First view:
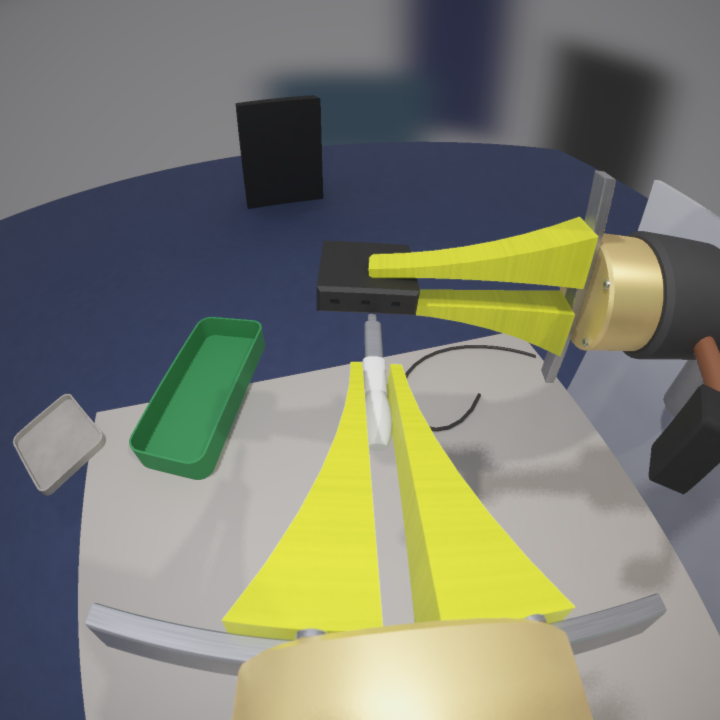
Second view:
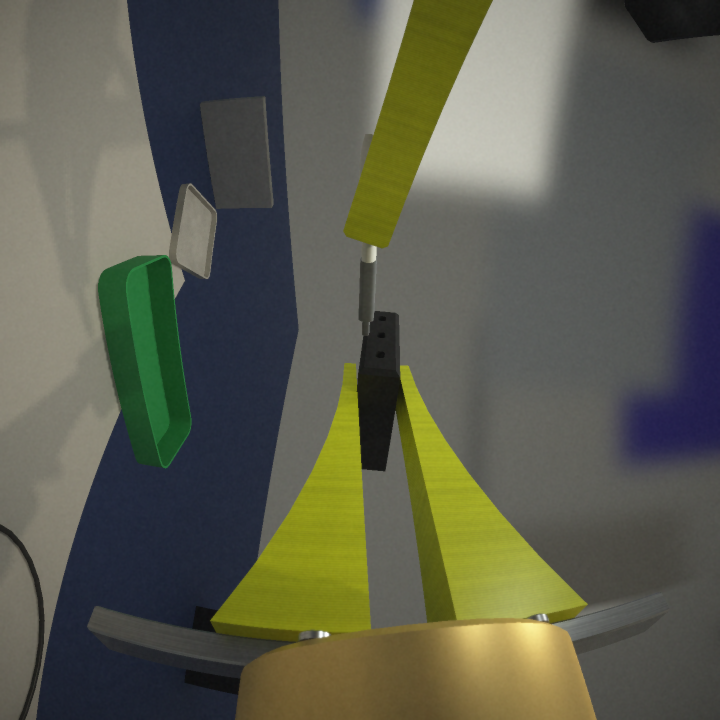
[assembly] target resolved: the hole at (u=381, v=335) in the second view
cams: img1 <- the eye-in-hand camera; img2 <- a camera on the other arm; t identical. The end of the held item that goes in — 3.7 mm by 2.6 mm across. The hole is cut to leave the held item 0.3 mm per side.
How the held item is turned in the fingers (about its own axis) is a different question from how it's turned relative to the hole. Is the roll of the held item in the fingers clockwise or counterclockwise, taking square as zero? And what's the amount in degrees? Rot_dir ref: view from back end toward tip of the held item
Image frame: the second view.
Can't tell exactly from this view: somewhere between 21° clockwise and 8° counterclockwise. I'd look again from closer, or from another side.
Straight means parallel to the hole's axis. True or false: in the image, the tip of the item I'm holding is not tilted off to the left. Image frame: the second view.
True
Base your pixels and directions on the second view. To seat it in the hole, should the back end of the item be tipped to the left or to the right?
right
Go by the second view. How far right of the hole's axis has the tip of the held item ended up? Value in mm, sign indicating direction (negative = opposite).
-5.7
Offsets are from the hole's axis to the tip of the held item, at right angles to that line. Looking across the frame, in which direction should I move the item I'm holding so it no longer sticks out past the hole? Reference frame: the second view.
To the right.
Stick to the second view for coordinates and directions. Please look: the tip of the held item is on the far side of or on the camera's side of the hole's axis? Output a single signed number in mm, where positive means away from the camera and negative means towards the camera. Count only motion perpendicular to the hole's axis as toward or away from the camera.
-3.3
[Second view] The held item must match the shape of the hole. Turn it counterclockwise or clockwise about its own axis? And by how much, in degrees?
Hard to tell from this view: somewhere between 8° clockwise and 20° counterclockwise. I'd look again from closer, or from another side.
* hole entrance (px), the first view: [365, 303]
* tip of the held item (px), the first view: [372, 316]
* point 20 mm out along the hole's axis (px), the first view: [366, 331]
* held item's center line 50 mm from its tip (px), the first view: [375, 404]
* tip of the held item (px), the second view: [365, 333]
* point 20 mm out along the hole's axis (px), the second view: [386, 284]
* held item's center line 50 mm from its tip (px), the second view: [371, 192]
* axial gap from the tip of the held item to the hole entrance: 1.9 mm
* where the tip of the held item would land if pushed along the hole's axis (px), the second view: [365, 338]
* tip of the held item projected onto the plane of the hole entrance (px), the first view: [372, 313]
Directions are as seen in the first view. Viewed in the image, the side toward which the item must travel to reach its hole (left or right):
Left
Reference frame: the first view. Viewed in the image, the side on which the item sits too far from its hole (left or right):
Right
